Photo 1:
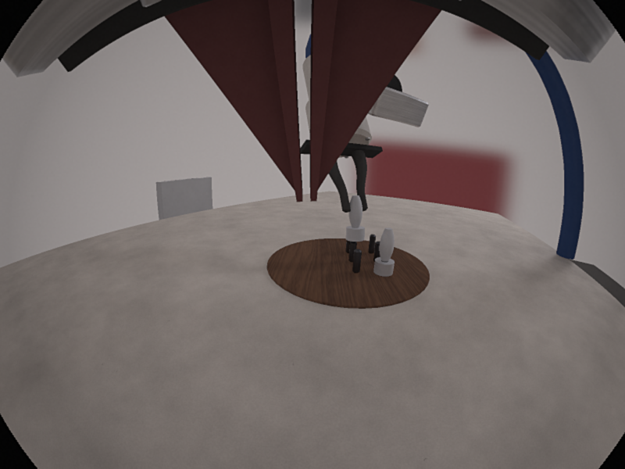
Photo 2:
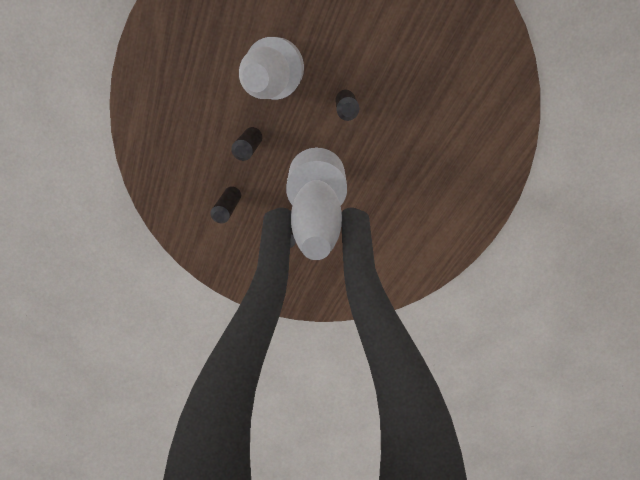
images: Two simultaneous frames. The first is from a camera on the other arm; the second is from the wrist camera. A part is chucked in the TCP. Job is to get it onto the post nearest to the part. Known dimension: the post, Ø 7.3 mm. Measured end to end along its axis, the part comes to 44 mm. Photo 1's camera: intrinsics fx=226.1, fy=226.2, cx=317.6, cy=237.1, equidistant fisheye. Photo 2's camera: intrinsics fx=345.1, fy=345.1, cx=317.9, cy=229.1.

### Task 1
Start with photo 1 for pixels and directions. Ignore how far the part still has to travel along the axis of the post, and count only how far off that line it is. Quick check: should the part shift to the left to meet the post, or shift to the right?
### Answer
It should shift to the left.

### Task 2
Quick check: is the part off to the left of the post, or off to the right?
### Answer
It's off to the right.

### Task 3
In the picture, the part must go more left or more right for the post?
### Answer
More left

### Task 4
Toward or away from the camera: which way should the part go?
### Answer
Away from the camera

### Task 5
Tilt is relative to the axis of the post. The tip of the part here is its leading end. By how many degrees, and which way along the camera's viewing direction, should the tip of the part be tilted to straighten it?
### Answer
2° away from the camera

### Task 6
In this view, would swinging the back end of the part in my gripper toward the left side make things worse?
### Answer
Yes

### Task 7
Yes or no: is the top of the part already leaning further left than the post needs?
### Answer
yes

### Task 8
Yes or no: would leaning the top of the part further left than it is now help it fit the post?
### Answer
no
